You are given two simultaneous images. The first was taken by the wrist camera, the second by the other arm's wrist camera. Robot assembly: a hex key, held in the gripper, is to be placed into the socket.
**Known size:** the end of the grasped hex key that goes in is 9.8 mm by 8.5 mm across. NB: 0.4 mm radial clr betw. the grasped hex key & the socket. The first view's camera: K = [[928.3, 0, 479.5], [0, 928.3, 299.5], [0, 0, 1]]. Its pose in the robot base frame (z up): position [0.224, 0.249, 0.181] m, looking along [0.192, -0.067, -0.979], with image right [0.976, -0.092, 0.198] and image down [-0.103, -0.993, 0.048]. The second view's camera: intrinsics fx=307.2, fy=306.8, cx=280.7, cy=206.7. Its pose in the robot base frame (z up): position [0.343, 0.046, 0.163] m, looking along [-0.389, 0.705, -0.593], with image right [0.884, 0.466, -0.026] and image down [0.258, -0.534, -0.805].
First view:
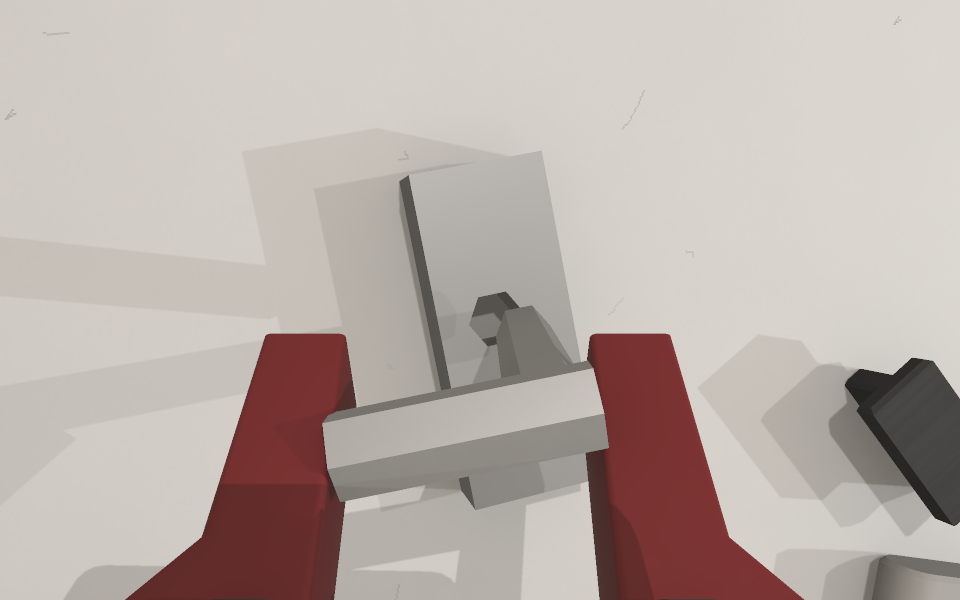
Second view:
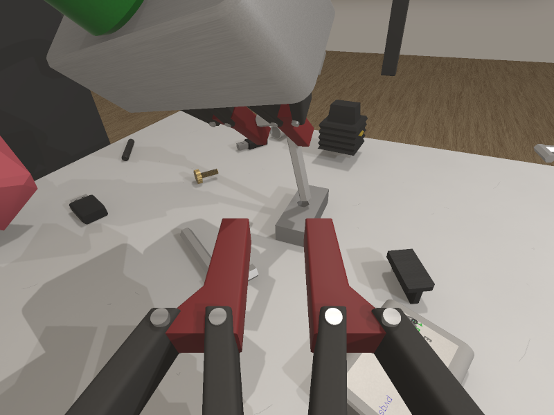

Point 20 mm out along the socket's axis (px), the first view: (523, 327)
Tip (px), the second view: (305, 198)
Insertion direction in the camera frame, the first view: [-0.20, -0.05, 0.98]
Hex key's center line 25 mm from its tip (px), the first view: (530, 352)
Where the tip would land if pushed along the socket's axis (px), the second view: (305, 205)
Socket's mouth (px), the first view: (496, 318)
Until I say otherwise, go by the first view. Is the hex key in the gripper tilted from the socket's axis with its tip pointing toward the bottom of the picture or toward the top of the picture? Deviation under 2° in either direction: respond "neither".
Up
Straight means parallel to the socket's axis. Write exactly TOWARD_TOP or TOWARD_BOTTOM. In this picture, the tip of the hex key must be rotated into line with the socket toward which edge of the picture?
TOWARD_BOTTOM
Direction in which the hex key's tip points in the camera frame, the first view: [0.00, -0.10, 1.00]
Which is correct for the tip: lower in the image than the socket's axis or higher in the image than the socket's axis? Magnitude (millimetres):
2 mm lower
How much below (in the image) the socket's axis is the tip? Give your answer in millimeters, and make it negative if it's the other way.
+2
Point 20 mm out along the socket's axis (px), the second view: (303, 182)
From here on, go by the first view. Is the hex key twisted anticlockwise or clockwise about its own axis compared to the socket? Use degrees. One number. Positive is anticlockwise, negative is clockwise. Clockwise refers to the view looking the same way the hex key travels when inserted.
+1
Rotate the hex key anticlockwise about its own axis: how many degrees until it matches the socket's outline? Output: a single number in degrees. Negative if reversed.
-1
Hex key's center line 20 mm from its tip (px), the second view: (301, 177)
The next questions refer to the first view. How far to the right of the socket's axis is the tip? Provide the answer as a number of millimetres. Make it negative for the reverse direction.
+3
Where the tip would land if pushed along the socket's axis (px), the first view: (514, 328)
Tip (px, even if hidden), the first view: (523, 331)
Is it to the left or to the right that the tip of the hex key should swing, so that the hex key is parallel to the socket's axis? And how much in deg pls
11° left
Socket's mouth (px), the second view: (303, 203)
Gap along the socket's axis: 7 mm
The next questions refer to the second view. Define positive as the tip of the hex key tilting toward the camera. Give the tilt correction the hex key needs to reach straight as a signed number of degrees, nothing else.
-3
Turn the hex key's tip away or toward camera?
away
